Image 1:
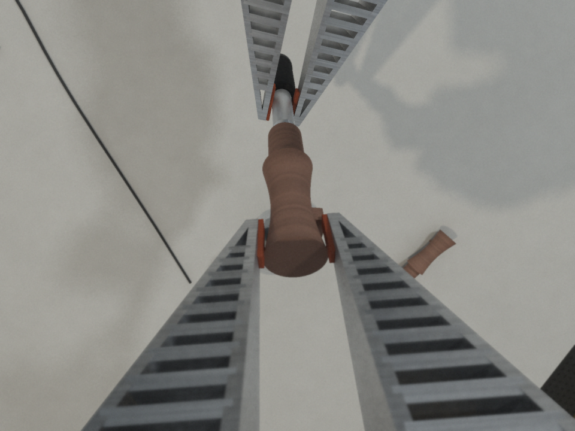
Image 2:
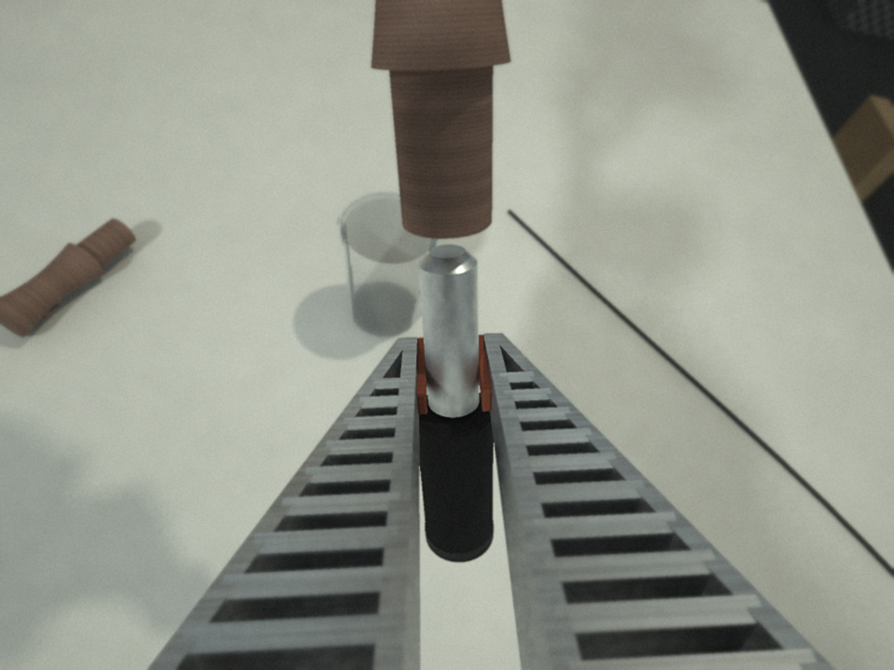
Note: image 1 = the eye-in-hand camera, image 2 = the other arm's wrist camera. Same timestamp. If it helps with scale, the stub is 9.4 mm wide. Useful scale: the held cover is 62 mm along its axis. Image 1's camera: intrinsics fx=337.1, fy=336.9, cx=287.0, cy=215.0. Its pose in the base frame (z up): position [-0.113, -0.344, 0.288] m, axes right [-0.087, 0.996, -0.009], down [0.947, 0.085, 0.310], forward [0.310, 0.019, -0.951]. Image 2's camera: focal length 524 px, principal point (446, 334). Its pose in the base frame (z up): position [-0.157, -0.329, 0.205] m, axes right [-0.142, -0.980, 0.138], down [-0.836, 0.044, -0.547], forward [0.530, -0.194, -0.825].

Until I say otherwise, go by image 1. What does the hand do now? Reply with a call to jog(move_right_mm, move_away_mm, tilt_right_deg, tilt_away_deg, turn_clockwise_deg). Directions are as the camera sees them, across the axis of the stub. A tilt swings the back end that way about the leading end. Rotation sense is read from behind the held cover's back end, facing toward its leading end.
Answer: jog(0.1, 0.2, 0, 0, 0)
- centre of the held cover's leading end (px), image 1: (284, 136)
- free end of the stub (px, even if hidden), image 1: (284, 131)
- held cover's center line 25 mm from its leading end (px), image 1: (288, 175)
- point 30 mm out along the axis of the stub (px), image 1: (288, 177)
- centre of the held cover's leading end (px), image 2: (447, 223)
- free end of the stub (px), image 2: (447, 251)
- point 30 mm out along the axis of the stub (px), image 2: (437, 27)
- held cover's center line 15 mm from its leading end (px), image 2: (443, 117)
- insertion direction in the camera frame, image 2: [0.04, 0.86, 0.52]
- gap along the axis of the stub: 4.5 mm
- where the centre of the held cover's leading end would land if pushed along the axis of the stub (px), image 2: (448, 251)
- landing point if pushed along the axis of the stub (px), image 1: (284, 131)
